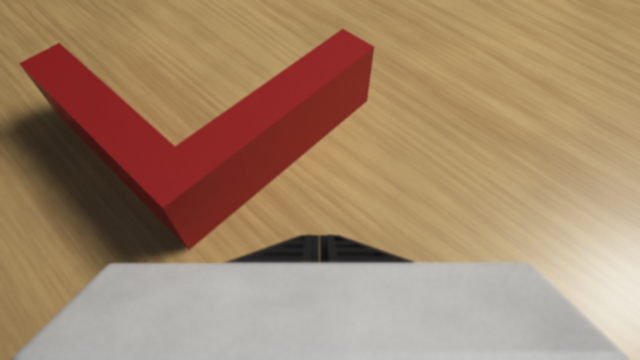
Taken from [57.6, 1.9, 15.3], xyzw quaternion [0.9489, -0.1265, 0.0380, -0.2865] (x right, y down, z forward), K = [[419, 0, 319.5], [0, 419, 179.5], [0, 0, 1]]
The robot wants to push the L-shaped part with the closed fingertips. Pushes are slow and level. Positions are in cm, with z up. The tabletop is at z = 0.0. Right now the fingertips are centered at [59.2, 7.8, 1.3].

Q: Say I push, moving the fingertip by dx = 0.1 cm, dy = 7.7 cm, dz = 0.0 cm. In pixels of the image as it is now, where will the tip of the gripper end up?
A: [277, 102]

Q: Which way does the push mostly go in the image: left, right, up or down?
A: up

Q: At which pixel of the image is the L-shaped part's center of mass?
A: [200, 130]

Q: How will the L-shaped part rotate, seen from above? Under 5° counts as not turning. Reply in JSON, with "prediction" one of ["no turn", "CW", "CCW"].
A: {"prediction": "CCW"}
